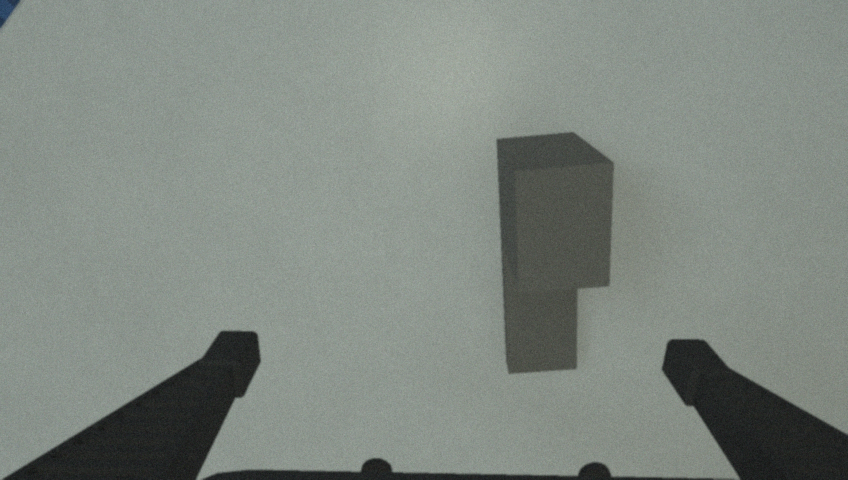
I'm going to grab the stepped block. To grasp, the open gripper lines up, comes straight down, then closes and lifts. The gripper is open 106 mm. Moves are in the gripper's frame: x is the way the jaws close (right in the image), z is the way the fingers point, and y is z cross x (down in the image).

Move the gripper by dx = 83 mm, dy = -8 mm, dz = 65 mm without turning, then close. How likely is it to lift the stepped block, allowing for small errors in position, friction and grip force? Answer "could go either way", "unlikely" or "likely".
unlikely
